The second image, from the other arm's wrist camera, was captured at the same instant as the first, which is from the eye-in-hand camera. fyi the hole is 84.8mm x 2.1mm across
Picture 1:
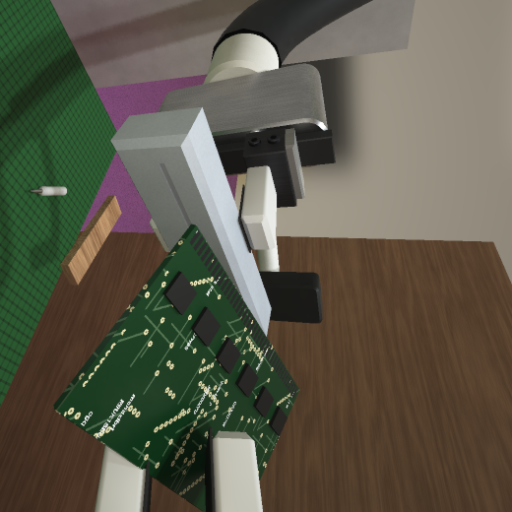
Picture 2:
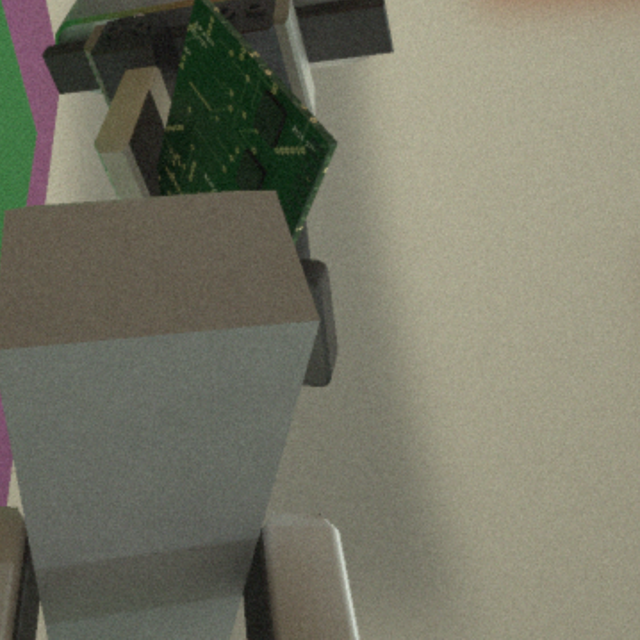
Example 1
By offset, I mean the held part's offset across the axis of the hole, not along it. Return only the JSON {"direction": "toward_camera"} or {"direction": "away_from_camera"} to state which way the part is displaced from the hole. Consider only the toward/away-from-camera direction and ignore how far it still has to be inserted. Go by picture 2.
{"direction": "away_from_camera"}

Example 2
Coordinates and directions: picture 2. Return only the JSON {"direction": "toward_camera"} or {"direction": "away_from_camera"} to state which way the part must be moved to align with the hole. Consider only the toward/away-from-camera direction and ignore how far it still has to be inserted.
{"direction": "toward_camera"}

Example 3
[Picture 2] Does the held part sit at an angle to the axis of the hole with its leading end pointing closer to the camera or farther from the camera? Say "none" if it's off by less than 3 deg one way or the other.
Farther

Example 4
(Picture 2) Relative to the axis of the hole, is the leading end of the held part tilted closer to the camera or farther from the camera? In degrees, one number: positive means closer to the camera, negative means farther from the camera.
-6

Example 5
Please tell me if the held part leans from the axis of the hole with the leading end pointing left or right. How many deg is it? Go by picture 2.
18 deg right

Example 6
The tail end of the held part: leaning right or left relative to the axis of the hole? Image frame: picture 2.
Left

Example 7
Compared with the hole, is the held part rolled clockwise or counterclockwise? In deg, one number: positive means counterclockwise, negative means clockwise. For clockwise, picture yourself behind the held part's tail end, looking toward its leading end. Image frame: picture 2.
7

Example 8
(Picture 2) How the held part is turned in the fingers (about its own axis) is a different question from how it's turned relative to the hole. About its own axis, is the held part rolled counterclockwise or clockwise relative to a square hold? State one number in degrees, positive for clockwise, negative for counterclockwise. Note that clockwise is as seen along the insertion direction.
-33
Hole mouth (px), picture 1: [202, 253]
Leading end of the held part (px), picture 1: [256, 322]
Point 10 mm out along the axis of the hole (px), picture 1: [194, 277]
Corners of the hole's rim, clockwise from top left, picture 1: [159, 167], [165, 167], [232, 314], [228, 313]
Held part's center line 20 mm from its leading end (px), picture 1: [219, 389]
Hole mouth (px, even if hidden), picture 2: [149, 457]
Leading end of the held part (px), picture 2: [266, 307]
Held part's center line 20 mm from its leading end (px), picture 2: [212, 222]
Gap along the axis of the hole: 23 mm
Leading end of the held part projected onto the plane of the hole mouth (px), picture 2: [304, 444]
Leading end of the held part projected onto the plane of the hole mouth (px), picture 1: [268, 256]

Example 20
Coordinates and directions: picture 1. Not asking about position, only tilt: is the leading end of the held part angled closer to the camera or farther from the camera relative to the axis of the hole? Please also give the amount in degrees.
10 deg closer

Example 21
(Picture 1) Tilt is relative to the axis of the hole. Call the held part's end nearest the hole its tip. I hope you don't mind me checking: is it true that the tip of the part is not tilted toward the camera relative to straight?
No
